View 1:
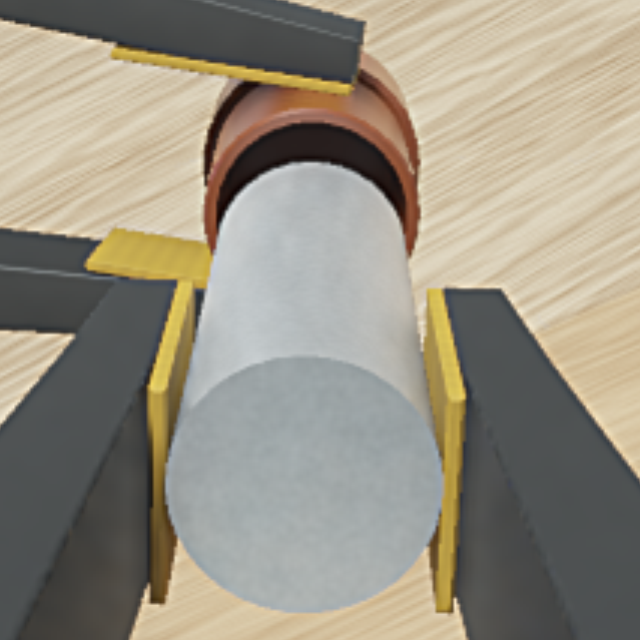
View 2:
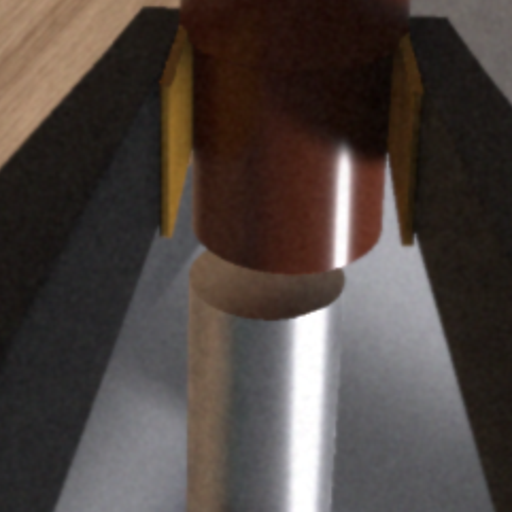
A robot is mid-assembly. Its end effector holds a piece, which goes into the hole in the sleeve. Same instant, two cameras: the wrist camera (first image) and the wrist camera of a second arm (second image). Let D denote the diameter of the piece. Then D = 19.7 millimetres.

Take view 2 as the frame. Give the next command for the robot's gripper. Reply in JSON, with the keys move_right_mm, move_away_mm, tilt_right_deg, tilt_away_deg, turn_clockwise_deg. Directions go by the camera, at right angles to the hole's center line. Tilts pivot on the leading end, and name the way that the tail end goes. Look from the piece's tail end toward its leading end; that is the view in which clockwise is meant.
{"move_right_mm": 2.3, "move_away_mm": -0.3, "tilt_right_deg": 0, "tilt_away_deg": 0, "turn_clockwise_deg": 0}

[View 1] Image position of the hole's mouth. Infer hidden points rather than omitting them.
(311, 216)

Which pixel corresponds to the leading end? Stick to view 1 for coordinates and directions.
(310, 255)

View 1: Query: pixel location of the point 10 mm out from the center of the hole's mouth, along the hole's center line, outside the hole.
(311, 239)

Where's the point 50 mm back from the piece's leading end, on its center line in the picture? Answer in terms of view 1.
(306, 424)

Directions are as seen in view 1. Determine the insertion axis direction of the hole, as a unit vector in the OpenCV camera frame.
[0.01, -0.30, 0.96]

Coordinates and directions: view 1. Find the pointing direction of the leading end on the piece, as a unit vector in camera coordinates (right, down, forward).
[0.02, -0.30, 0.95]

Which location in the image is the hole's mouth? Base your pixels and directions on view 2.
(286, 224)

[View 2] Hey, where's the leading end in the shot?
(267, 275)

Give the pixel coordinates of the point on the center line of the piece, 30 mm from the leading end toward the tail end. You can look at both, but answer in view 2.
(259, 468)

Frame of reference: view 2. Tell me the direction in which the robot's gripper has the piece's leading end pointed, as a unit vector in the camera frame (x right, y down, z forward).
[0.04, -0.93, -0.36]

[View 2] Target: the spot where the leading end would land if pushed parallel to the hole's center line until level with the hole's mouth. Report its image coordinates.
(268, 223)

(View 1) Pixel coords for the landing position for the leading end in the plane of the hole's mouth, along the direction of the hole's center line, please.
(310, 237)
